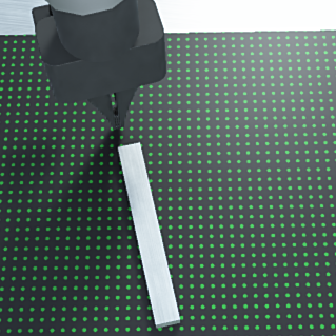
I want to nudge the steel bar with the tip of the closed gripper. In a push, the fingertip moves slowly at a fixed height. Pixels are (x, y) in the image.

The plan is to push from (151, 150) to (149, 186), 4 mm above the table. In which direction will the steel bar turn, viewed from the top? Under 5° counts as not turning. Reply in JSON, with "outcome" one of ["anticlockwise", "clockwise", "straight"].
{"outcome": "straight"}
